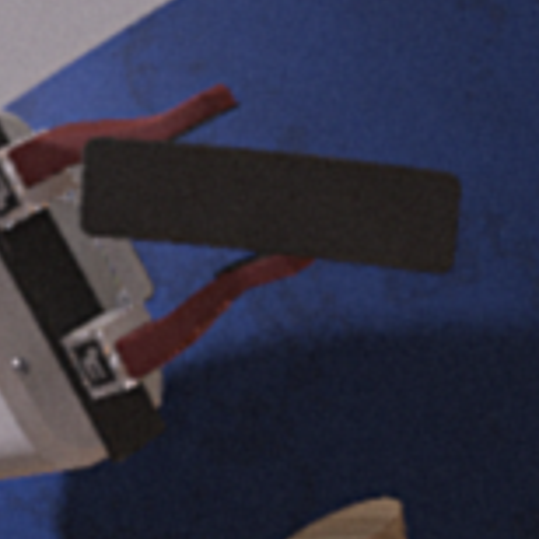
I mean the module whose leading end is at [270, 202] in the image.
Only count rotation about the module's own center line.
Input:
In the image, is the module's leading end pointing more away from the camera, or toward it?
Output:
toward
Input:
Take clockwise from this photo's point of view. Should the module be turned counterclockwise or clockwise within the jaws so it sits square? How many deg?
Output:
counterclockwise, 32 degrees
